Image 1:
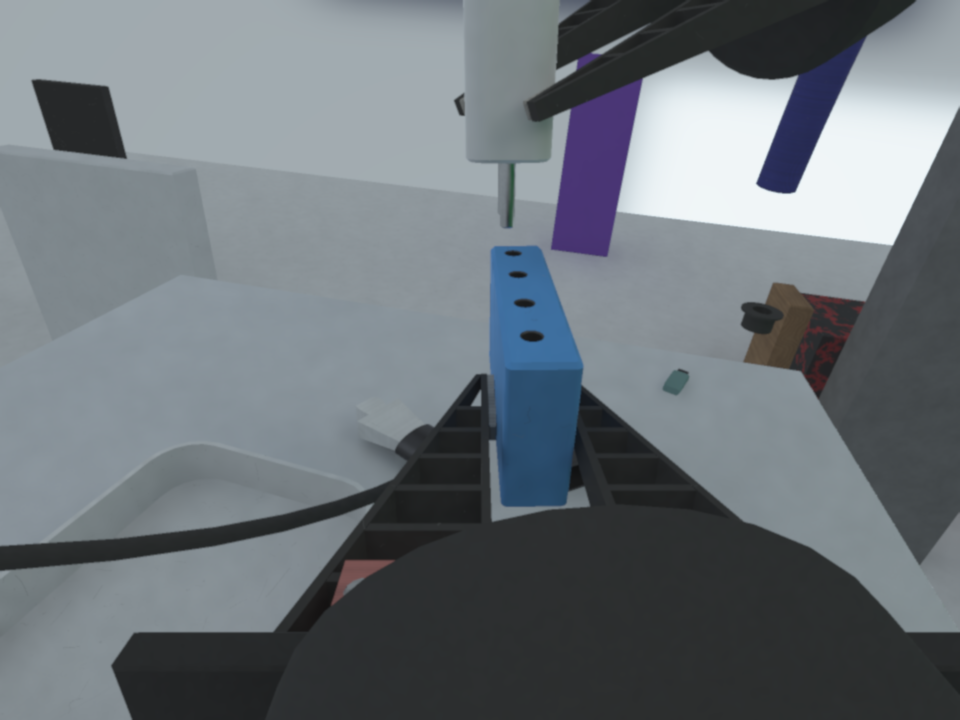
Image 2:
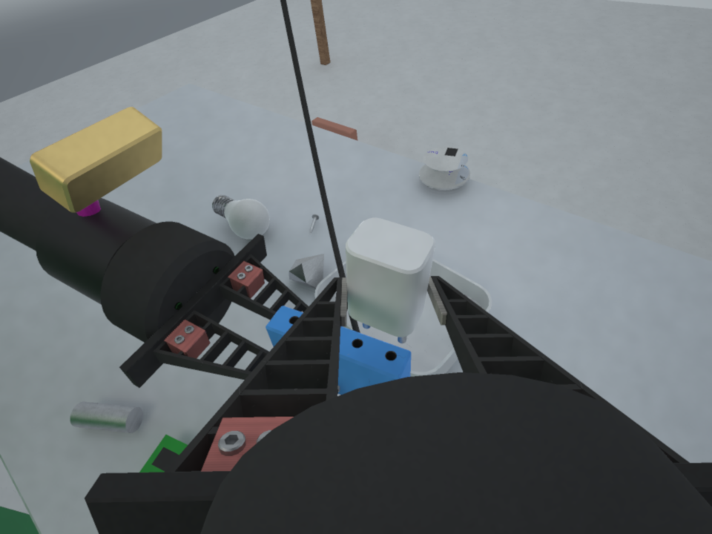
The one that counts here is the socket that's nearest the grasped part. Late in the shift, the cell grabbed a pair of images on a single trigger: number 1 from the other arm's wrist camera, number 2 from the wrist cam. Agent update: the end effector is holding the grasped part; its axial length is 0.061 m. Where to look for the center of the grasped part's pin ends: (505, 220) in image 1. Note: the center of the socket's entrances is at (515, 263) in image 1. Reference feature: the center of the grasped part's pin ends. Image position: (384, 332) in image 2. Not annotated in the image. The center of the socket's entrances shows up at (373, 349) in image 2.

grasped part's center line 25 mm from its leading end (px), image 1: (507, 135)
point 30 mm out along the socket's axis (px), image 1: (519, 167)
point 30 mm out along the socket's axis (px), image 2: (370, 312)
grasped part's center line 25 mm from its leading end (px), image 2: (386, 301)
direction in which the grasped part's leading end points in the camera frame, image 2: [0.01, 0.69, 0.72]
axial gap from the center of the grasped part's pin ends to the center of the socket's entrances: 12.7 mm
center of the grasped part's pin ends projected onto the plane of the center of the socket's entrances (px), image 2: (384, 347)
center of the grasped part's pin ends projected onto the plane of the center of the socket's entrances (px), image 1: (504, 258)

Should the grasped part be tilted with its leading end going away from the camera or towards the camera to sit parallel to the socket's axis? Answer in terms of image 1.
away

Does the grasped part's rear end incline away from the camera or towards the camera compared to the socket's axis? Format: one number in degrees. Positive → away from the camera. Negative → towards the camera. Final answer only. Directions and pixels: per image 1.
4

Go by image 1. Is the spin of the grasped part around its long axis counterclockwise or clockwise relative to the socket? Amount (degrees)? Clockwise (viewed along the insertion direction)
1 deg clockwise

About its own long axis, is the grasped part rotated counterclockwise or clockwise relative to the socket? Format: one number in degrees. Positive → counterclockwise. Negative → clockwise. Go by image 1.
-1

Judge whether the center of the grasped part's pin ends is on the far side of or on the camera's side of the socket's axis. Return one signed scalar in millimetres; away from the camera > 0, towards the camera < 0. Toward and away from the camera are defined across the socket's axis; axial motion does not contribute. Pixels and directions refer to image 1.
4.4

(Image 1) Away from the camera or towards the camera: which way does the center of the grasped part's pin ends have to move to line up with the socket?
towards

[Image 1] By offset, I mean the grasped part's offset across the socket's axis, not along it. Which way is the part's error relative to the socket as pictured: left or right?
Left

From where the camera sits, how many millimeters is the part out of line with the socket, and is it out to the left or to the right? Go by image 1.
3.7 mm, to the left

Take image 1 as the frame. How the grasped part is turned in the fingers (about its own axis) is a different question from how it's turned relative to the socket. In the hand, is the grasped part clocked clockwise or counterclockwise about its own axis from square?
clockwise

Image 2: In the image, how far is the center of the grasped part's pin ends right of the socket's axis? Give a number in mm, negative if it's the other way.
5.7
